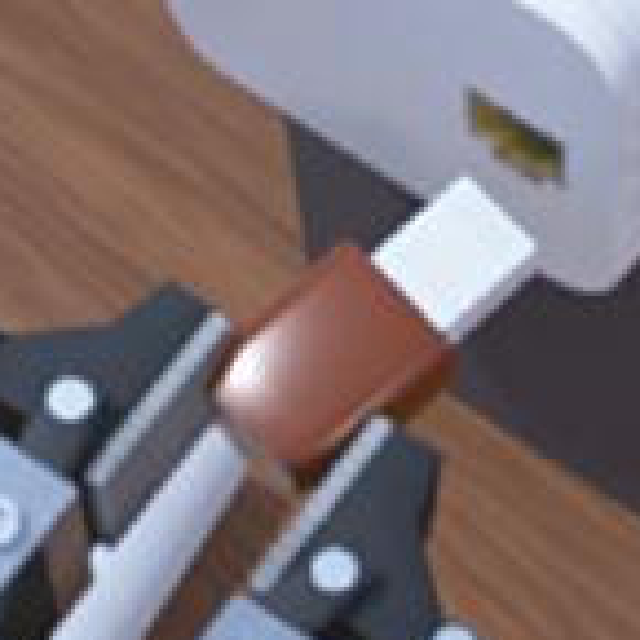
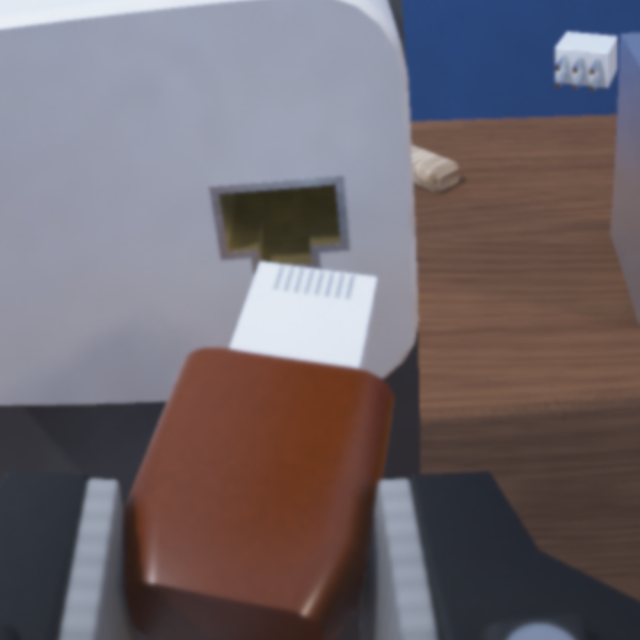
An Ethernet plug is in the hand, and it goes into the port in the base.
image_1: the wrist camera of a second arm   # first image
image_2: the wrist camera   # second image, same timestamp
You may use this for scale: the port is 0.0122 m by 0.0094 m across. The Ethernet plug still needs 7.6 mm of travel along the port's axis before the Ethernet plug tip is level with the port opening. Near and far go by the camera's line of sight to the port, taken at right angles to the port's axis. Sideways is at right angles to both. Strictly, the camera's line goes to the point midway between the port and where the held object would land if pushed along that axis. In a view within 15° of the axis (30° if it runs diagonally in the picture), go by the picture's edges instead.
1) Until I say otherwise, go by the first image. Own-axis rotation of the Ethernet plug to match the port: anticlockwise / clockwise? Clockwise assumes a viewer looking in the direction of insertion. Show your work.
Across its tip, its midline runs from (466, 187) to (537, 258)
Matched to the port, that would run from (467, 190) to (536, 255)
So it's rolled about 7° clockwise
Final answer: Anticlockwise
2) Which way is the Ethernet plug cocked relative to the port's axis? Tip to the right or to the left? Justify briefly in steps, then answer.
Tip at (501, 222)
30 mm back along its center line: (303, 396)
If it were straight, that would be at (337, 411)
The difference has a component of 35.8 px to the left
At about 9.22 px/mm, that's 35.8 / 9.22 = 3.9 mm
Its rear end leans asin(3.9 / 30) = 7° that way, so its tip points to the right
Final answer: Right
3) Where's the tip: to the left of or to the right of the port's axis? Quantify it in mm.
5.0 mm right
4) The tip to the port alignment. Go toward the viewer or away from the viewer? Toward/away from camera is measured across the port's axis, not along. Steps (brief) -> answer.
The first image: tip at (501, 222), port at (516, 137)
The second image: tip at (317, 292), port at (280, 219)
Let g be the gap along the axis, d the offset away from the first image's camera, and s the offset to the right in the first image
s ≈ 5.0 mm
In the first image it looks 8.0 mm out along the axis: 0.89 g + 0.46 d = 8.0
In the second image it looks 7.2 mm out along the axis: 0.49 g + 0.84 d + 0.21 s = 7.2
Solving: g = 7.5 mm, d = 3.0 mm
Final answer: Toward
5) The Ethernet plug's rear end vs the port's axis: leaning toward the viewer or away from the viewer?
Away
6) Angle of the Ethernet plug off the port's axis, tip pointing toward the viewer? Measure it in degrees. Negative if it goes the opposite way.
11
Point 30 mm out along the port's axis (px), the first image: (352, 324)
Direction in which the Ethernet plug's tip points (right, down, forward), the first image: [0.73, -0.67, 0.15]
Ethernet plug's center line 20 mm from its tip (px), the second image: (275, 446)
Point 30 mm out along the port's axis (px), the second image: (269, 408)
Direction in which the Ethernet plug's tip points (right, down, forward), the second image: [0.23, -0.54, 0.81]
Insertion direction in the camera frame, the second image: [0.06, -0.43, 0.90]
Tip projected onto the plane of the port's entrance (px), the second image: (317, 253)
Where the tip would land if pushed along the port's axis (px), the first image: (541, 177)
